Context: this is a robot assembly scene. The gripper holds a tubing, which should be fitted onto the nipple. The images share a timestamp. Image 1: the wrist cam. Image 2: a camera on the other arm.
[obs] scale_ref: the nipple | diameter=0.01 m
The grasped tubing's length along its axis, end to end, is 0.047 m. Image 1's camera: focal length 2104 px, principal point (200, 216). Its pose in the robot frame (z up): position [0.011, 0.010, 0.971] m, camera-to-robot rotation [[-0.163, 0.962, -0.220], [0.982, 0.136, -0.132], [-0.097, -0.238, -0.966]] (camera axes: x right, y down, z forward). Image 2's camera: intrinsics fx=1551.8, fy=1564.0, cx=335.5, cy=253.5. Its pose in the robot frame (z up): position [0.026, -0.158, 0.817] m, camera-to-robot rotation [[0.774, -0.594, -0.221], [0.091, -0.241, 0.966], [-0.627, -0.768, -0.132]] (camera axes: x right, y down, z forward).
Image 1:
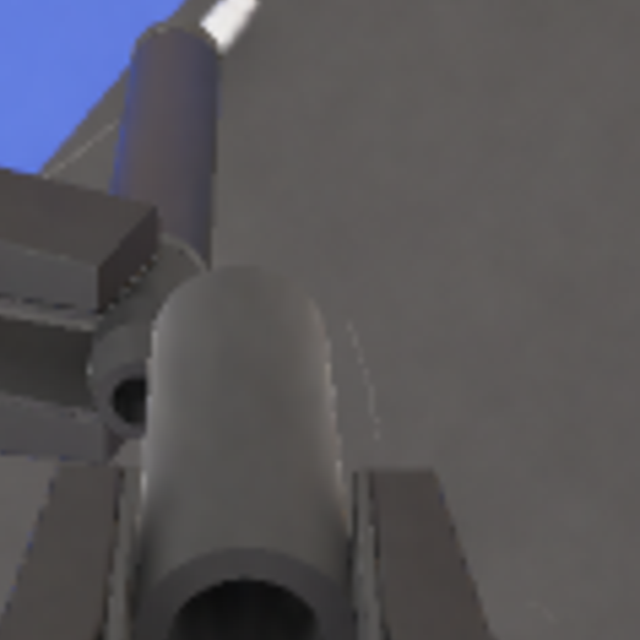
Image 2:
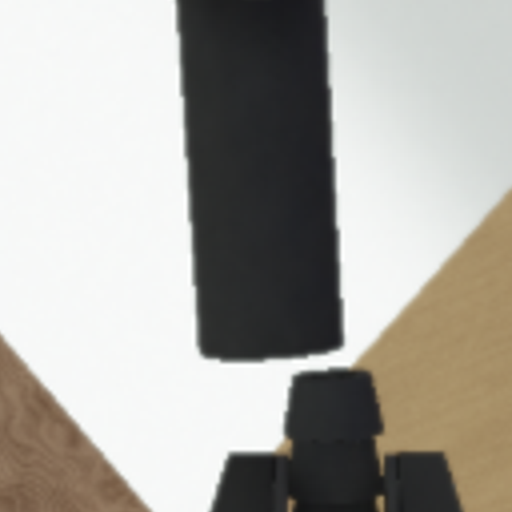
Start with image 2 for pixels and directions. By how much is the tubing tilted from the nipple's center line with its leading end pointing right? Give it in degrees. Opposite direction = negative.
2
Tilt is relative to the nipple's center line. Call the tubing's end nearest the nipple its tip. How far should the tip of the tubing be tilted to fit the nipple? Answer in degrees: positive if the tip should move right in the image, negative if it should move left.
-2°
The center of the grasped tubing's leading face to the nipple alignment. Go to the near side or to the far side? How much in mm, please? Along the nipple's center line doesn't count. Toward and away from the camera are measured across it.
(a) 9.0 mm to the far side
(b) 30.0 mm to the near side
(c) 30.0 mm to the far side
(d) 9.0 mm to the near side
d
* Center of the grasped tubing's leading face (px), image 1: (239, 343)
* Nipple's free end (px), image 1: (139, 401)
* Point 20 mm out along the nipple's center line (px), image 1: (126, 522)
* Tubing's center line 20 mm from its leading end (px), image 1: (241, 454)
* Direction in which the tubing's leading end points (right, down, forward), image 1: [0.01, -0.37, 0.93]
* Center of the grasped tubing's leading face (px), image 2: (271, 351)
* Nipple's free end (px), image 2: (331, 374)
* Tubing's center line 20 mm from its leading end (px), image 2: (259, 152)
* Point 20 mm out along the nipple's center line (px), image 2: (325, 163)
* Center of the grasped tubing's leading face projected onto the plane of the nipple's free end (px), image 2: (272, 361)
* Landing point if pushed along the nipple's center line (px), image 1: (239, 338)
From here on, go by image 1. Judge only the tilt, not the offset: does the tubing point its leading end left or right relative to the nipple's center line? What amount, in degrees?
1° left
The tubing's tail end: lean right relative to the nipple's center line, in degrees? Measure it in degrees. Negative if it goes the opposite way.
1
